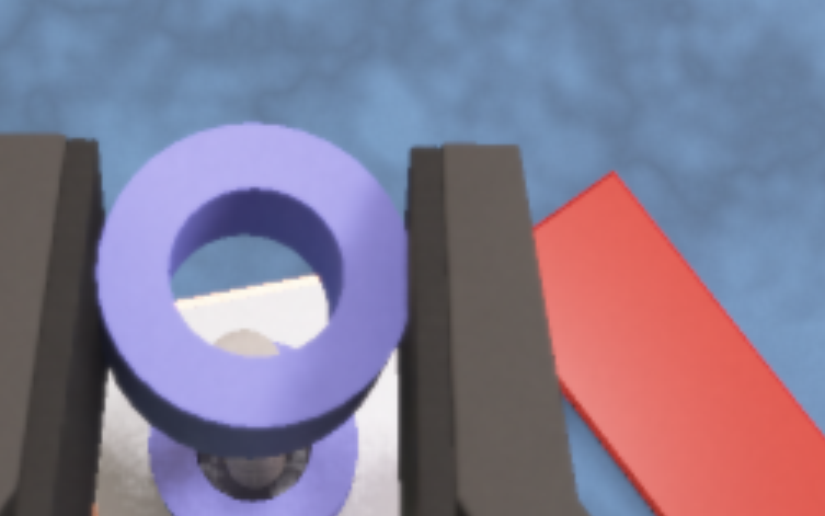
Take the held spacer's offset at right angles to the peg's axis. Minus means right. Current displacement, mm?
-0.7 mm

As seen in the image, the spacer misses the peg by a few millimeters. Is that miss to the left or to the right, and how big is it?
To the right, 0.7 mm

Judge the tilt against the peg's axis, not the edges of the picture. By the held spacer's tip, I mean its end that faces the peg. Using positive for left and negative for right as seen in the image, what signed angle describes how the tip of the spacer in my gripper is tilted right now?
5°

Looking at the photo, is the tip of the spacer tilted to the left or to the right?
To the left.

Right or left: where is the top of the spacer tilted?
right

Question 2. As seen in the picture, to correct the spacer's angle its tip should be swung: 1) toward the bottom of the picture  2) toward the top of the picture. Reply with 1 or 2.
2
